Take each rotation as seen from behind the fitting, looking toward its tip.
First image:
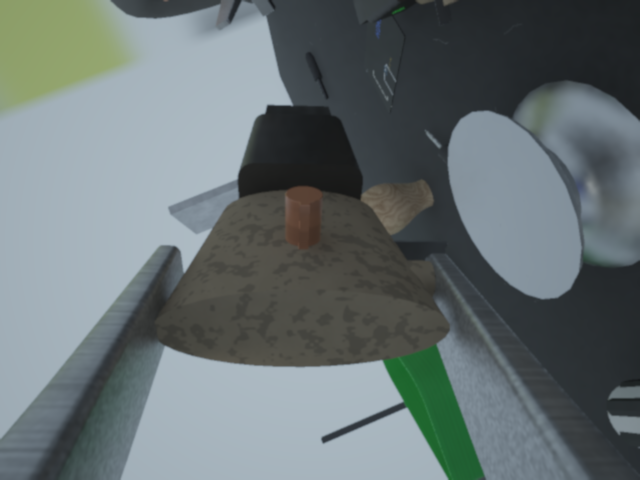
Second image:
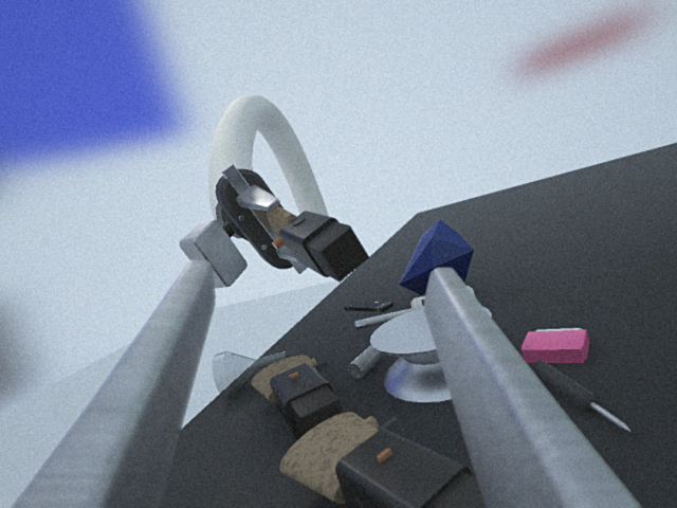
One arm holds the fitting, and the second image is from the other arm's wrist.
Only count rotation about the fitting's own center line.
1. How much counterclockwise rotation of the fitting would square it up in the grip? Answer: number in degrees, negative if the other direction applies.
-1.5
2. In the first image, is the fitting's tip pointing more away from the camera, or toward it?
Away
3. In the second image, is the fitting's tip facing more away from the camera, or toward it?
Toward
